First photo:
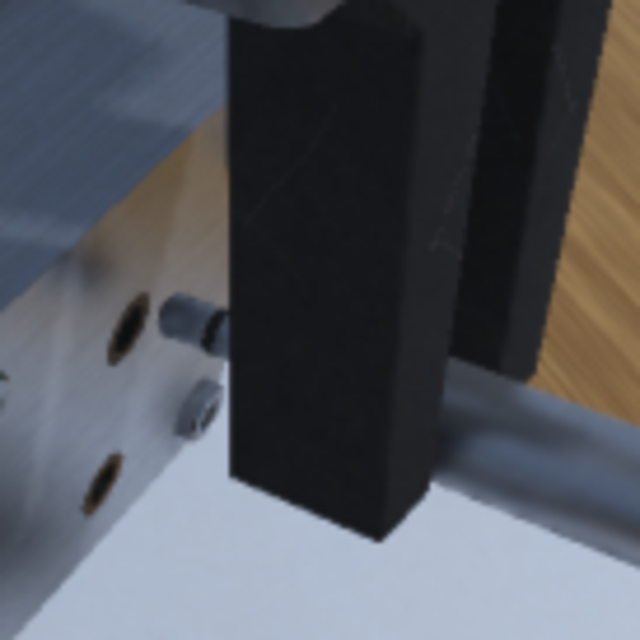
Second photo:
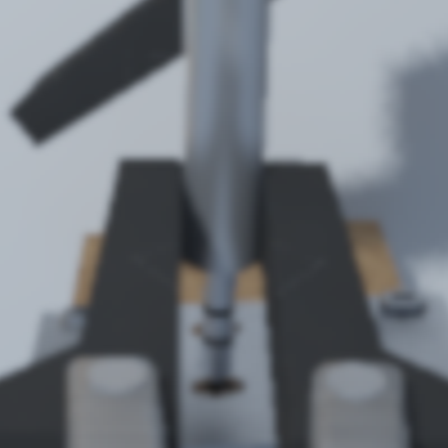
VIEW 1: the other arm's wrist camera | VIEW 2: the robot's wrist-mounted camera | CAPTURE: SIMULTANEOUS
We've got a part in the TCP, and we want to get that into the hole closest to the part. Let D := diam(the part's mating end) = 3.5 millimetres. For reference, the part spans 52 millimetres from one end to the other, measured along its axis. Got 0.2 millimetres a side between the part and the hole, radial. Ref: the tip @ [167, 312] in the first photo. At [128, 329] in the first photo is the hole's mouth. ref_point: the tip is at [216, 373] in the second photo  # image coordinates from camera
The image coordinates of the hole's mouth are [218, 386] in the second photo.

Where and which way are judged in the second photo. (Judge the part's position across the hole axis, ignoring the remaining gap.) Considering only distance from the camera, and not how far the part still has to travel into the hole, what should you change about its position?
Move it farther from the camera
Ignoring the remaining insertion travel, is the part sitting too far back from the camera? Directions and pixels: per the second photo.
No.
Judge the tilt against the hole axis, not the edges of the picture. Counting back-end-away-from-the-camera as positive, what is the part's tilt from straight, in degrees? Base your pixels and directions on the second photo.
-9 degrees
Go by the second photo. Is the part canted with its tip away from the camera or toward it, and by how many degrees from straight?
Tip away from the camera, 9°
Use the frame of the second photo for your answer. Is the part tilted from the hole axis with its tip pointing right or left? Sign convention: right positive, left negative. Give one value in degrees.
-4
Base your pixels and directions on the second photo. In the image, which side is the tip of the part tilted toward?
Left
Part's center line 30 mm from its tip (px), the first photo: [551, 463]
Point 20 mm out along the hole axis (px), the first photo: [366, 446]
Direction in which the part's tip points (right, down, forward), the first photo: [-0.75, -0.39, 0.53]
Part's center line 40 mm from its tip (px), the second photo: [228, 19]
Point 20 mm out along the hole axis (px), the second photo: [209, 208]
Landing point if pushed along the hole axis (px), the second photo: [217, 398]
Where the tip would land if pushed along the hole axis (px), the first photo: [134, 296]
